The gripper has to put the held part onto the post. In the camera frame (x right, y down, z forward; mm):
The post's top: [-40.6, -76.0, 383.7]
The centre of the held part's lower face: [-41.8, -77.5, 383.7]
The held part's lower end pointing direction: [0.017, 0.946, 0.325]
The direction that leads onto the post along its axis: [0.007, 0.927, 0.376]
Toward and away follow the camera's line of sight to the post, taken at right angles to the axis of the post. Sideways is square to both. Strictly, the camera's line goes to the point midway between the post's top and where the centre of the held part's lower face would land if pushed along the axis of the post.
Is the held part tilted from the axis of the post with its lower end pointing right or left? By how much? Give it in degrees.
0°
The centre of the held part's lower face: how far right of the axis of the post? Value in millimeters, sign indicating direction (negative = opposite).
-1
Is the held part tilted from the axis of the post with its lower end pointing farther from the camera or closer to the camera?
closer
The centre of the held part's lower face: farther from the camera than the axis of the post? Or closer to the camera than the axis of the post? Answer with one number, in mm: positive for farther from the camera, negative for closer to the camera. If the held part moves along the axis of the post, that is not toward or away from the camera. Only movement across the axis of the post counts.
+1
